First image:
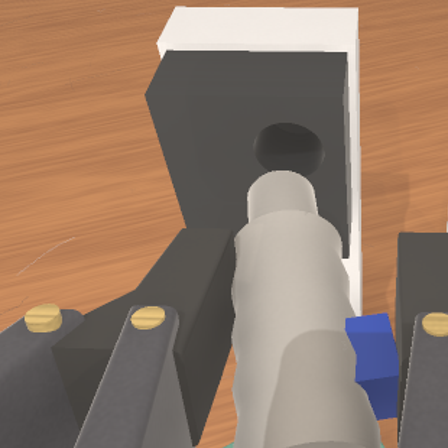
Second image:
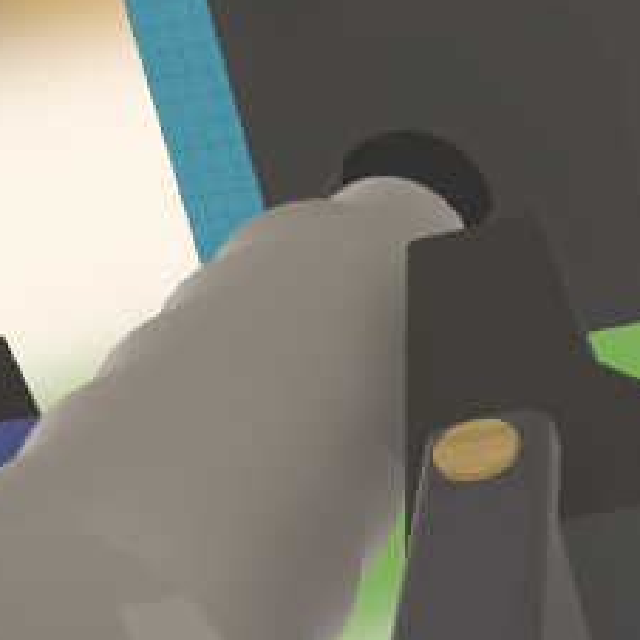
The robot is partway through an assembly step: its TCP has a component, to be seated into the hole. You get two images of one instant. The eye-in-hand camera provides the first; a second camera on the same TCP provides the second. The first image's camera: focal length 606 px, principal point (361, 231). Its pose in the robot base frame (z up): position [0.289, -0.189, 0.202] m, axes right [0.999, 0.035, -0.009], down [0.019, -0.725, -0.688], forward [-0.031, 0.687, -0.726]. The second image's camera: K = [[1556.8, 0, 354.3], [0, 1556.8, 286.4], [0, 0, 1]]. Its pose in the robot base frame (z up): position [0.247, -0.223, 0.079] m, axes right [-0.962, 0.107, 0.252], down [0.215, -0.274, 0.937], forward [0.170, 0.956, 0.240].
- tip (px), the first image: (281, 195)
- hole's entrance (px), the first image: (289, 151)
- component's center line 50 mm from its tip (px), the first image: (302, 389)
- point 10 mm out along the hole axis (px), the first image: (283, 179)
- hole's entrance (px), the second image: (407, 216)
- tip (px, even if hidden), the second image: (393, 254)
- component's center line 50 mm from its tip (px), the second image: (176, 547)
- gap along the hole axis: 1.5 cm
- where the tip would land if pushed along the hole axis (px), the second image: (406, 214)
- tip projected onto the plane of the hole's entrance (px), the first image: (289, 152)

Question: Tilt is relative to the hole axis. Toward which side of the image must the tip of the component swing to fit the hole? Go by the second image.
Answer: Left

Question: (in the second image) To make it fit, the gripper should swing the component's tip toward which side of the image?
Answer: Left

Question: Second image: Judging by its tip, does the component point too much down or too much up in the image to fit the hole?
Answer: up

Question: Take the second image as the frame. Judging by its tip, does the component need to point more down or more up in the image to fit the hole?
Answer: down
